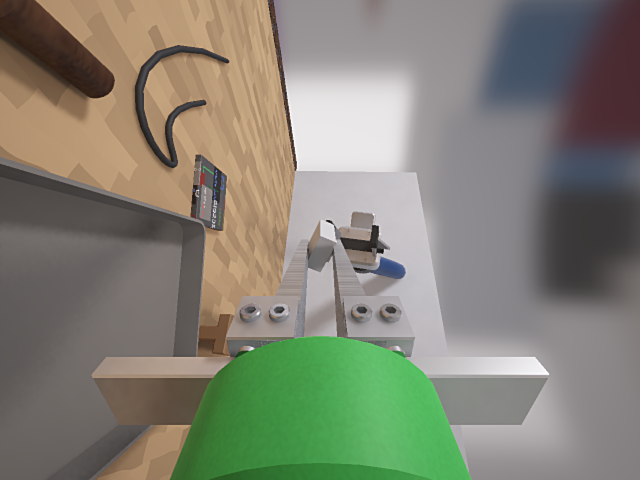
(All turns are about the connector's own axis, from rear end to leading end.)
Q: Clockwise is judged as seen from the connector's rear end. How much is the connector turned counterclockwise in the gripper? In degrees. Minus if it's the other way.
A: -25.0
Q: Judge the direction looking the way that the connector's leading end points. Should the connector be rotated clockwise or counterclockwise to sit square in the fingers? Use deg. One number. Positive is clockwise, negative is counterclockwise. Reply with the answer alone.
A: -25.0
